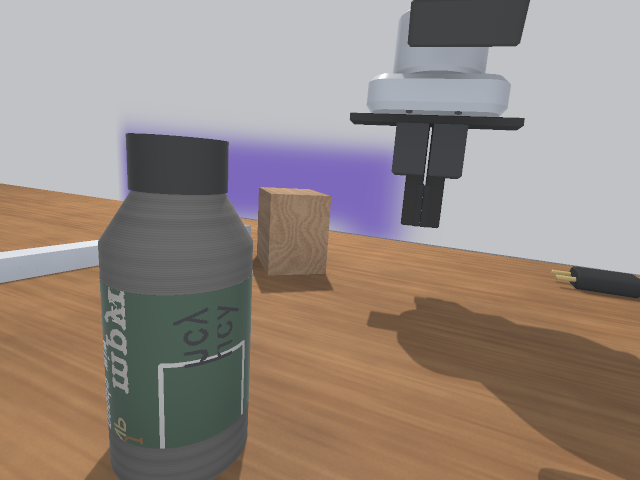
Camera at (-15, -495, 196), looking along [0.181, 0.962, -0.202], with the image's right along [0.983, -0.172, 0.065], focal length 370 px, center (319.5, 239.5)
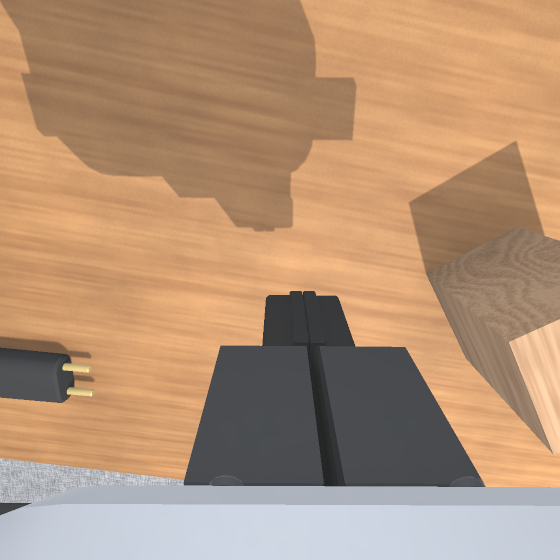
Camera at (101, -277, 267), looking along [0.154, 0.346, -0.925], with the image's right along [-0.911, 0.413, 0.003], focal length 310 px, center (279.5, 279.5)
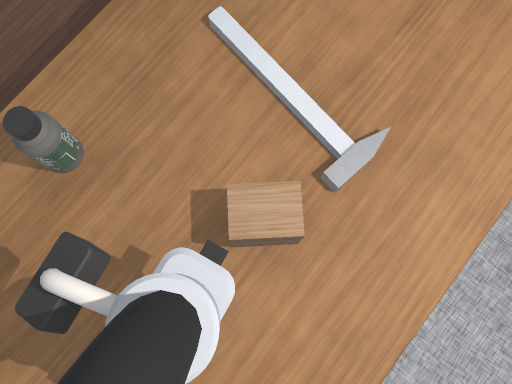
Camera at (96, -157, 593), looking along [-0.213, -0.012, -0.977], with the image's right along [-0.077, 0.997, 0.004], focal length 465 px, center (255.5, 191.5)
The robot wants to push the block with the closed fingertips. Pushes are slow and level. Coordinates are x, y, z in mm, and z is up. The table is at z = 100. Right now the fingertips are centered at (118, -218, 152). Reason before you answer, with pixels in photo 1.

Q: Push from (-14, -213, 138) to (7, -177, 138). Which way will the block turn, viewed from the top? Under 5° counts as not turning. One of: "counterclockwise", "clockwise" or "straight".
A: Center of mass: (290, 228)
Path: (253, 236) to (277, 228)
The line of the push goes through the center of mass.
That leaves almost no lever to turn it.
Answer: straight
